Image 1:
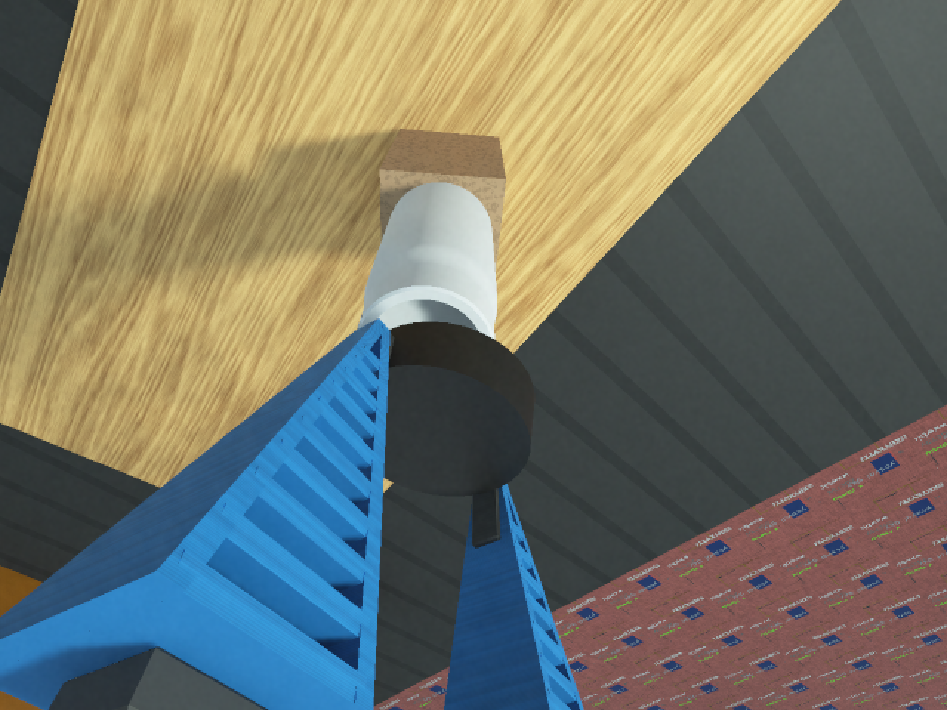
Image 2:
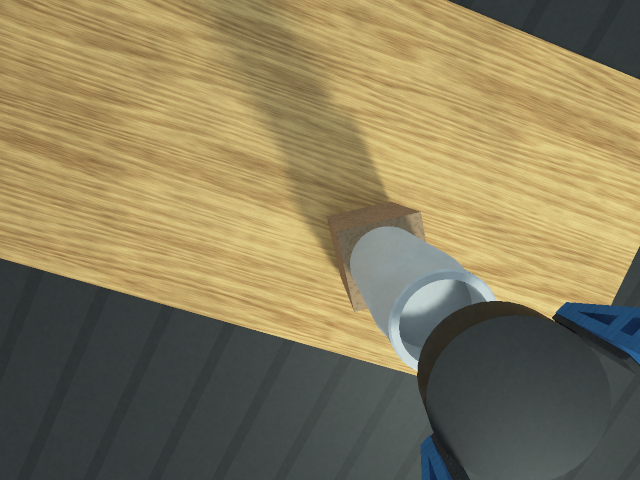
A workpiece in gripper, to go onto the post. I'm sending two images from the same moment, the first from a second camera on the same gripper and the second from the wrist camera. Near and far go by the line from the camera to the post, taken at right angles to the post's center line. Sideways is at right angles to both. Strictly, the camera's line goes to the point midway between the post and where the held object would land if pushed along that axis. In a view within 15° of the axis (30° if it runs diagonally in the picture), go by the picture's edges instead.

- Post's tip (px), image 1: (425, 349)
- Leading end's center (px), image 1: (444, 392)
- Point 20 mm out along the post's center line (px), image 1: (420, 385)
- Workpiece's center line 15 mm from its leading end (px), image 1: (434, 431)
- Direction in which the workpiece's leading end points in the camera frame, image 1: [0.15, -0.65, 0.74]
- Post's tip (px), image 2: (445, 324)
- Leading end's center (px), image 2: (494, 375)
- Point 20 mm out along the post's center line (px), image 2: (466, 346)
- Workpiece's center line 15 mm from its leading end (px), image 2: (512, 397)
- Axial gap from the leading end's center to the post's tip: 28.8 mm
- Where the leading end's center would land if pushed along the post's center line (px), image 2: (459, 338)
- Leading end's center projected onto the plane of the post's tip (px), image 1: (448, 339)
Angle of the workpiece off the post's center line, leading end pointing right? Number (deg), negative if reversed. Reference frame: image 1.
7.6
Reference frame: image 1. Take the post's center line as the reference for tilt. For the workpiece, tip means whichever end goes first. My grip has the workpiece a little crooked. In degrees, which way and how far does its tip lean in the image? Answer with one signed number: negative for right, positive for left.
-7.6°
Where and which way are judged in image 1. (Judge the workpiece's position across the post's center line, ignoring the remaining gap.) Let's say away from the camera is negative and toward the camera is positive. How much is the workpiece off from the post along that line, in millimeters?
+5.2 mm
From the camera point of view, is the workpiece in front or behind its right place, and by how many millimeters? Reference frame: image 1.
In front, 5.2 mm
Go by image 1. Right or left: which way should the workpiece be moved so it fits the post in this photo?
left
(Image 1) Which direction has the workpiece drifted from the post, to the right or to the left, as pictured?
It has drifted to the right.
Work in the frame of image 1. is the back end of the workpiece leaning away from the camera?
yes
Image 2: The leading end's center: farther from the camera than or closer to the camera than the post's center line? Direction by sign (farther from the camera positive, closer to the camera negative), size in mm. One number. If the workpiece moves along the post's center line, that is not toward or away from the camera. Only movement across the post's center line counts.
9.1
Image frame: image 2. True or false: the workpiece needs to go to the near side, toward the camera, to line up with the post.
True
